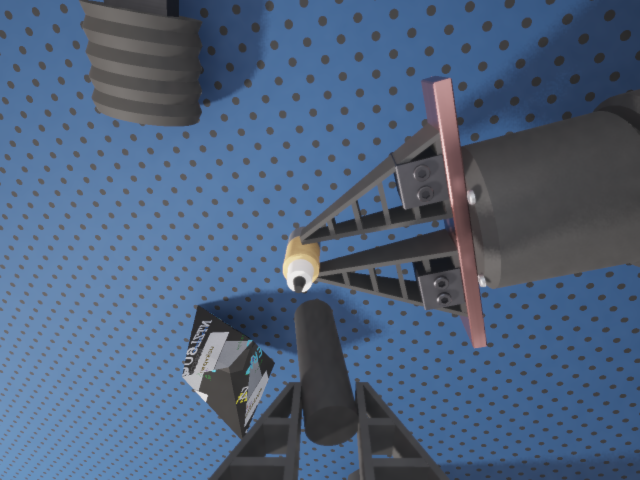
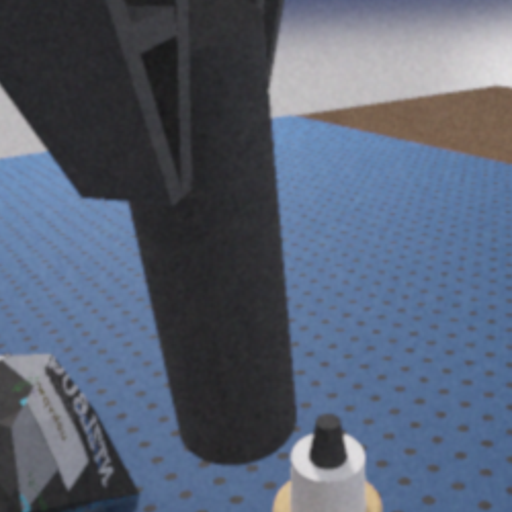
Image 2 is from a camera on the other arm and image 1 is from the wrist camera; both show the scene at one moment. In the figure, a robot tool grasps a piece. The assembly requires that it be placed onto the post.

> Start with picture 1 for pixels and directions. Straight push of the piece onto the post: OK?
No. Swing the piece's rear end 8° left, pivoting on its leading end. Move the piece 6.5 mm left and 9.3 mm toward the camera. Then guide it straight on.
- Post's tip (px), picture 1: (298, 289)
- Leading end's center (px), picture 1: (313, 315)
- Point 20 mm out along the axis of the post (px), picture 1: (294, 322)
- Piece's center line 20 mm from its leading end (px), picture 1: (319, 351)
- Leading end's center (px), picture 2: (238, 421)
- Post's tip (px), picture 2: (328, 421)
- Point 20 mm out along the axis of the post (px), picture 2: (328, 285)
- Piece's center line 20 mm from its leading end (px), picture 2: (218, 292)
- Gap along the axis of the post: 2.3 mm
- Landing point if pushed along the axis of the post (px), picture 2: (239, 435)
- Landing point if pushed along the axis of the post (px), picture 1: (313, 312)
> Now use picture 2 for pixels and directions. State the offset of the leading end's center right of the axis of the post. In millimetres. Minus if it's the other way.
-11.2
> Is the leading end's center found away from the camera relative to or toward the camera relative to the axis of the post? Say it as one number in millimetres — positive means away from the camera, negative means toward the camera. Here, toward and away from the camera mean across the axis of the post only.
-1.9
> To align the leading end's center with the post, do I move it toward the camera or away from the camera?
Away
